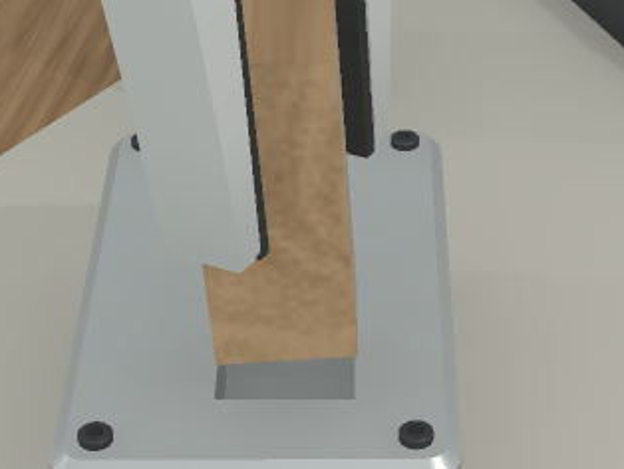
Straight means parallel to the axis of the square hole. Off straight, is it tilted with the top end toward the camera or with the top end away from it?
Top away
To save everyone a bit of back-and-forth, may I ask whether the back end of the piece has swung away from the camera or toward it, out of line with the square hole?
Away
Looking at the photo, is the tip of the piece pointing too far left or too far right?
It's pointing too far right.
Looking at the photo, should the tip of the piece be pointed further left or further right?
It should be pointed further left.
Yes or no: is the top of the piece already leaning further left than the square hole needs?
yes
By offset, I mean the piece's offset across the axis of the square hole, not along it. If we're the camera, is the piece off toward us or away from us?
toward us
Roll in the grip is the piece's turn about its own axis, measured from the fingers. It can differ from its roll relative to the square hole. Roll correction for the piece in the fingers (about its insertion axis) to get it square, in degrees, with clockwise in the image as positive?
31°
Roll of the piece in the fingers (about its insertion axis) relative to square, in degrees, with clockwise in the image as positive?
-31°
